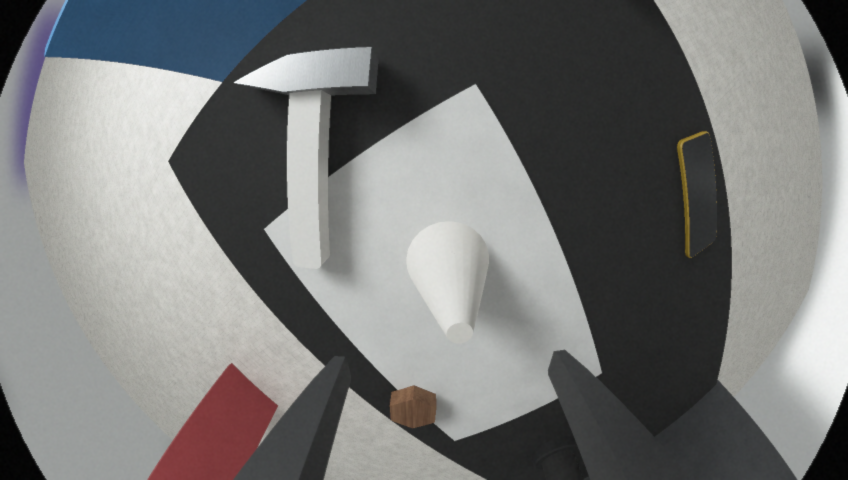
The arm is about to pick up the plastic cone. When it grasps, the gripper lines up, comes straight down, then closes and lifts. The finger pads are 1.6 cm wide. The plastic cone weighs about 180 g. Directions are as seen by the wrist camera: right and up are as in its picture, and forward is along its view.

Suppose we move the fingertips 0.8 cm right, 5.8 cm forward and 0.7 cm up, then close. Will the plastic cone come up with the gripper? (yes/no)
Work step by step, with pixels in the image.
Open fingertips: (382, 320) and (526, 316)
Their height above the table: 8.2 cm
Way in: clear.
The fingers overlap it by 2.4 cm from their tips.
Width at the pads: 2.8 cm
Once gripped, the pads press on it about 20° from head-on.
Weight: about 180 g
Center of mass: (450, 277), 0.6 cm horizontally from the middle of where it's gripped
The pads can hold that.
Answer: yes

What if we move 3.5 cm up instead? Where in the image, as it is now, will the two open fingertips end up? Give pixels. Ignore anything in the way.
(344, 294) and (557, 290)

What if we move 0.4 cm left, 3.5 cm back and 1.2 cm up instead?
(311, 377) and (584, 369)

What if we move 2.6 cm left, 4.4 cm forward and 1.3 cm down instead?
(329, 353) and (480, 355)

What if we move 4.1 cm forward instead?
(365, 338) and (523, 335)
